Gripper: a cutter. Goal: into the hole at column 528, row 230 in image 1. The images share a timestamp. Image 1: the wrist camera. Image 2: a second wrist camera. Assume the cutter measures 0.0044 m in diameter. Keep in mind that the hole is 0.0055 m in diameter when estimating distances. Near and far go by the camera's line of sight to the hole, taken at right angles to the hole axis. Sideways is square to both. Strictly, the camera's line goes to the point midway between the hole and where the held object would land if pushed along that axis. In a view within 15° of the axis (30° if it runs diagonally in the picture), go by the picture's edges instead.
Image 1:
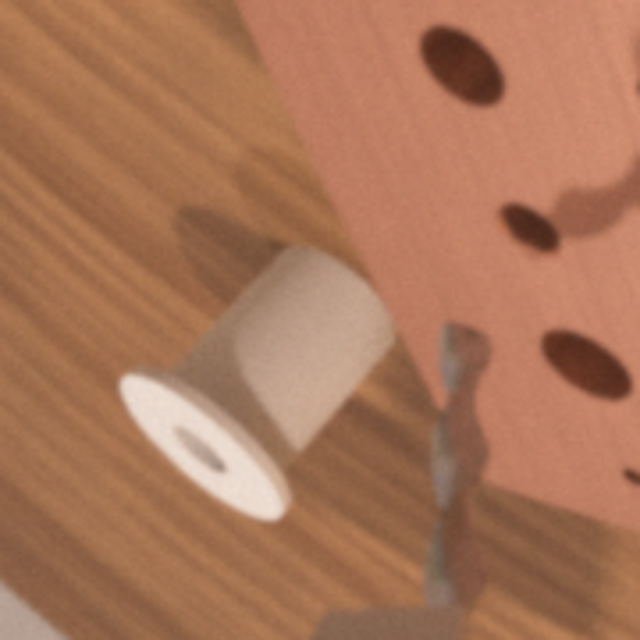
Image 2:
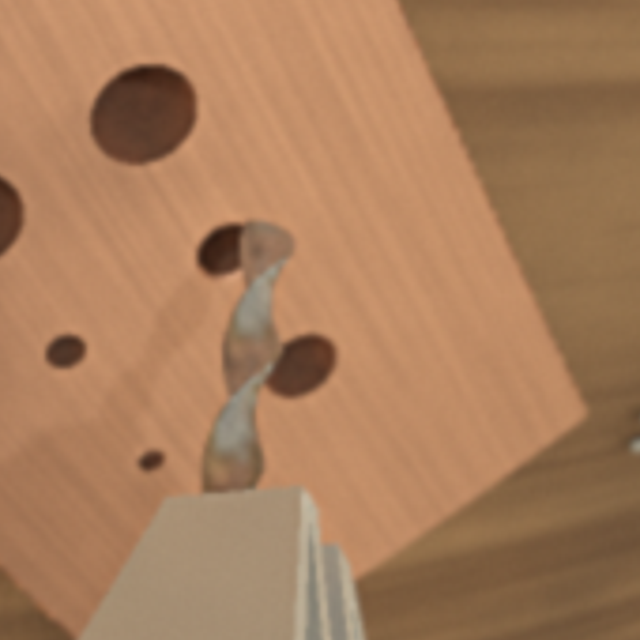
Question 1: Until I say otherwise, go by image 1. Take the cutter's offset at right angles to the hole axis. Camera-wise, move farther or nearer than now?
Nearer

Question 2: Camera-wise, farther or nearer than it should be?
Farther

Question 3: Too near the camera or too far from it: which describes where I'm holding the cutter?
Too far from it.

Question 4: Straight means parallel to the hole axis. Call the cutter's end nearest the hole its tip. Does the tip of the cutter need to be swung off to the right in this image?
Yes.

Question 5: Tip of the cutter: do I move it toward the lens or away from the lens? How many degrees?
Toward the lens, 23°
